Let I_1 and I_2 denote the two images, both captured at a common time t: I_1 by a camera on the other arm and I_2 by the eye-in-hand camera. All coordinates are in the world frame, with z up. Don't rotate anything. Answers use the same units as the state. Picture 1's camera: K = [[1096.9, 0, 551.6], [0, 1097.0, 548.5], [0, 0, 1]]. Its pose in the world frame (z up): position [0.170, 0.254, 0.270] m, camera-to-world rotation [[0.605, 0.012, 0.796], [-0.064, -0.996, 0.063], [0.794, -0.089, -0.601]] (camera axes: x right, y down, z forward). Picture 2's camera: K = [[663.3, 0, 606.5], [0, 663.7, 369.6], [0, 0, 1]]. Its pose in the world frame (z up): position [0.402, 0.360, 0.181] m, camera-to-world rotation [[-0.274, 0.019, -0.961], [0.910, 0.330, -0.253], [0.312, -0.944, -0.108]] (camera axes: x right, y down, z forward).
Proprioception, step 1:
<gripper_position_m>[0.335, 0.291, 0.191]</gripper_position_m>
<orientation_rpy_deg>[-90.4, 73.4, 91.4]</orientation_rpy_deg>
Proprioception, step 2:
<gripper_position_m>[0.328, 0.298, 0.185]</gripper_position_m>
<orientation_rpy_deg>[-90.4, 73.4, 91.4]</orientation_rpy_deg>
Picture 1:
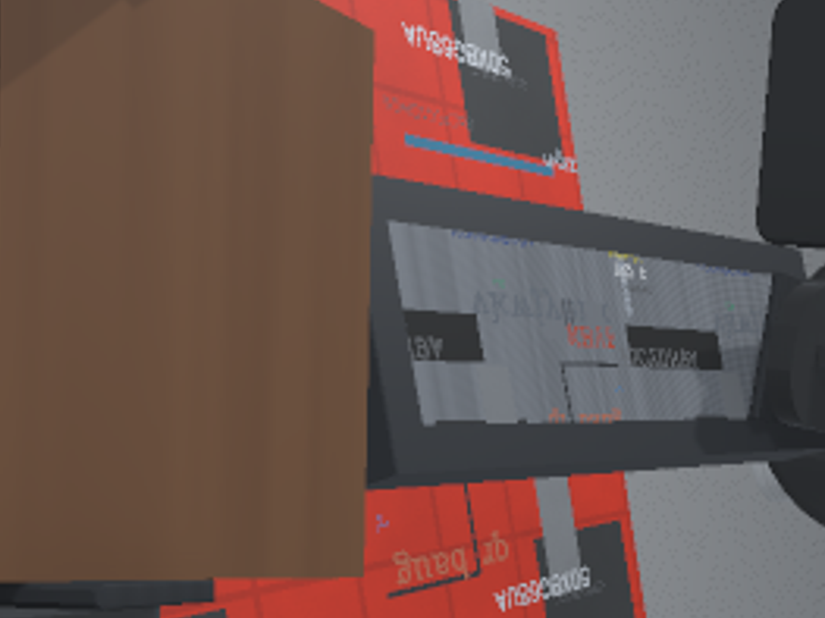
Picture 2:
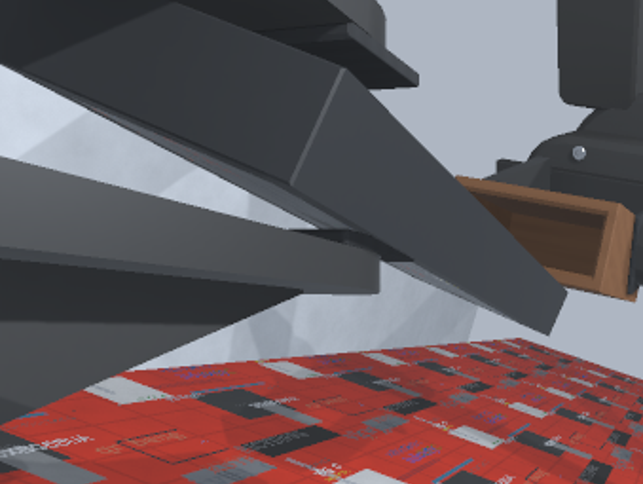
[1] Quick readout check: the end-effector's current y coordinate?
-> 0.298
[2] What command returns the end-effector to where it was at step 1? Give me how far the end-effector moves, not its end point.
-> [0.007, -0.007, 0.006]
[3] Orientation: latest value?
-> [-90.4, 73.4, 91.4]
